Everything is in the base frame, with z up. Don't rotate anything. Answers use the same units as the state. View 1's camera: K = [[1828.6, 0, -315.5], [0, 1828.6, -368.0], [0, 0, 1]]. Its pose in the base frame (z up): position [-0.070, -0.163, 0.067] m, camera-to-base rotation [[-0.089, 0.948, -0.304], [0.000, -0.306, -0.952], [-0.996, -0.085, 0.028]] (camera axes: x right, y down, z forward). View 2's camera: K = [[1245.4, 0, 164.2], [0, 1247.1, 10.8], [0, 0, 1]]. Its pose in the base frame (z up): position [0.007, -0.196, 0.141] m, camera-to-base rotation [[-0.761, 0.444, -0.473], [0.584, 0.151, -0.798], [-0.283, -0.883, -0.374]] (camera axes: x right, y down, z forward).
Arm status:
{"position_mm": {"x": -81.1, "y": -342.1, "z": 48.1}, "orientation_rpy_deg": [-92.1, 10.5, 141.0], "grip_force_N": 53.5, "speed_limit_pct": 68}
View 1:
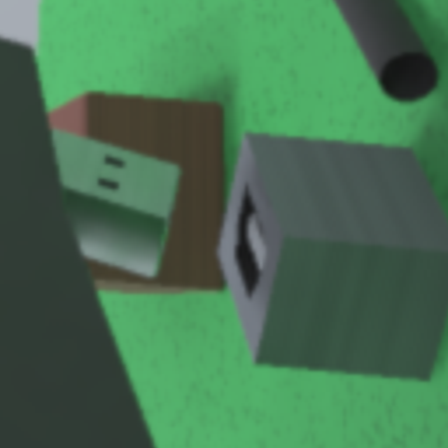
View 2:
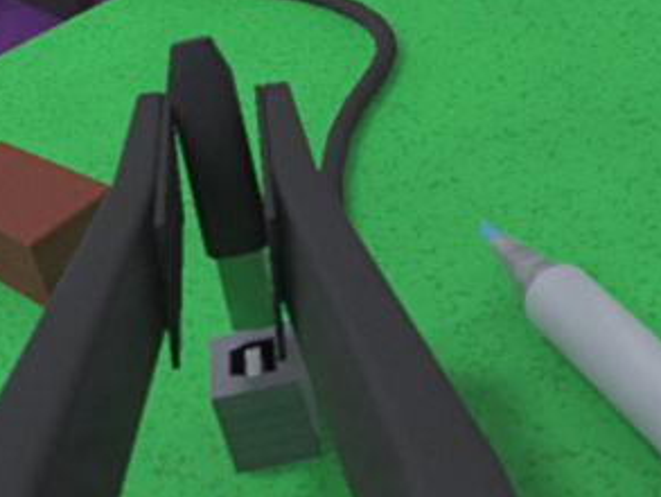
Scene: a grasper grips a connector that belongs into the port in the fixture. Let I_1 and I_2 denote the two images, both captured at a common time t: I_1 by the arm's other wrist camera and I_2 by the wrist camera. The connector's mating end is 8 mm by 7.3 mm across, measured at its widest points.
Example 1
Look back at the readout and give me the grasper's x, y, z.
{"x": -81.1, "y": -342.1, "z": 48.1}
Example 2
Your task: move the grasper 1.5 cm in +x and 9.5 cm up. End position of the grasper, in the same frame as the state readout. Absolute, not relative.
{"x": -66.1, "y": -342.1, "z": 143.1}
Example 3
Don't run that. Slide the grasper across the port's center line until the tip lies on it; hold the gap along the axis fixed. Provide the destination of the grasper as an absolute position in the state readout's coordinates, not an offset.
{"x": -80.2, "y": -345.4, "z": 48.1}
